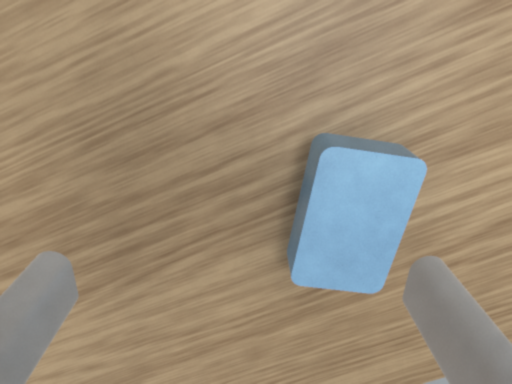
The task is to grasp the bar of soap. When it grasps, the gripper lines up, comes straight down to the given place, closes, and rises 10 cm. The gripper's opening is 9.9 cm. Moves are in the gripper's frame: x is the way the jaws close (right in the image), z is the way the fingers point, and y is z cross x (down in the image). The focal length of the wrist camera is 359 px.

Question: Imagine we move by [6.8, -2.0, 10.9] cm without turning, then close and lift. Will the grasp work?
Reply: No

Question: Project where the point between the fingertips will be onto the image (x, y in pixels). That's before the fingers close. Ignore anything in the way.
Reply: [367, 127]
